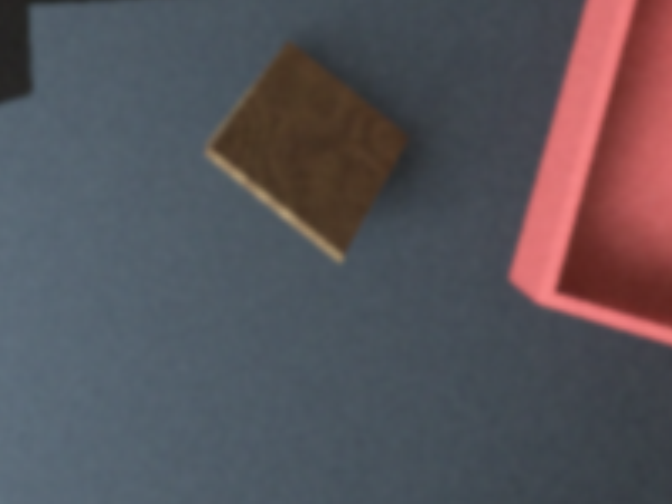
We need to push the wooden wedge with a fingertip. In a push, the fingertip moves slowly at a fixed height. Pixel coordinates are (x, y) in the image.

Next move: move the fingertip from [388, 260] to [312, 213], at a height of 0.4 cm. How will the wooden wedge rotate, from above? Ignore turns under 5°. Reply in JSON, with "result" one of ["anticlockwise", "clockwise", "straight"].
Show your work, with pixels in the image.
In the image, it goes mostly left.
The center of mass is at [298, 157].
The push's line passes below the center of mass.
Pushing left, below the center of mass, turns it clockwise.
Answer: {"result": "clockwise"}
